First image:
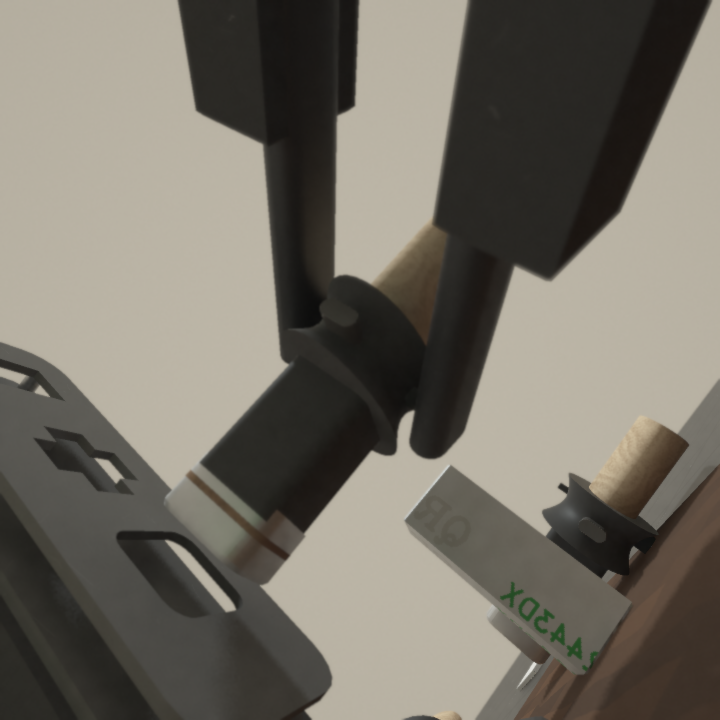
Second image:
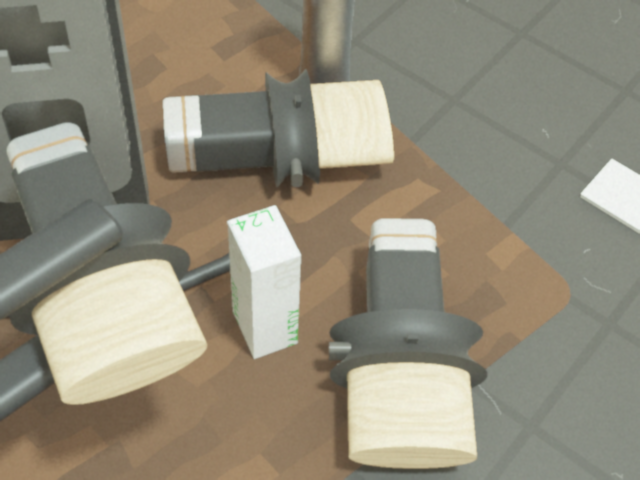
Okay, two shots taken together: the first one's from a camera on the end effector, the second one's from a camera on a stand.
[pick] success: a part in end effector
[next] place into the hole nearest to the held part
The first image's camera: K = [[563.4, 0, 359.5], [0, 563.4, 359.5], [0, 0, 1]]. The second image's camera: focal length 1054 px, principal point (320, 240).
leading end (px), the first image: (214, 545)
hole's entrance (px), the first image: (182, 570)
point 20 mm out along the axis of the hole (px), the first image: (238, 493)
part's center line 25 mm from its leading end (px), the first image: (293, 454)
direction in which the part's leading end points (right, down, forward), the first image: [-0.63, 0.72, -0.30]
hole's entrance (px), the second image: (47, 127)
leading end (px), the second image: (47, 154)
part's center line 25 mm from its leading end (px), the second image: (70, 210)
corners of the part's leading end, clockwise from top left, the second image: (5, 141), (75, 119), (87, 166), (21, 188)
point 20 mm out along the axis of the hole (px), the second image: (47, 176)
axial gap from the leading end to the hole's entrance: 8.8 mm
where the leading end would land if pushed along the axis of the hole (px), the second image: (47, 133)
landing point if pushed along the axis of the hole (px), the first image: (189, 579)

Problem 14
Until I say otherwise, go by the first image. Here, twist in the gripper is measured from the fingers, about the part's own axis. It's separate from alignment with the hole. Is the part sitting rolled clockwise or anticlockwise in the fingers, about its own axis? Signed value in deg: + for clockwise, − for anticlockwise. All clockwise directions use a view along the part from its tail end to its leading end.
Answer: 0

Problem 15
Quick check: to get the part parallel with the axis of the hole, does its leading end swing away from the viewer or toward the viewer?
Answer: away

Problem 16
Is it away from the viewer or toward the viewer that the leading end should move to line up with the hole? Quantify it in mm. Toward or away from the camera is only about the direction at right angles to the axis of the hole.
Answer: 1.7 mm away

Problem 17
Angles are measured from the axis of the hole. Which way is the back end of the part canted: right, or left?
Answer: It's canted right.

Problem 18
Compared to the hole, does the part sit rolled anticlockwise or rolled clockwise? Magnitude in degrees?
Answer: 1° anticlockwise

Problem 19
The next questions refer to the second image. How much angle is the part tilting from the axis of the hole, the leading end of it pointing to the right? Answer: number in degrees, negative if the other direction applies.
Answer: -15
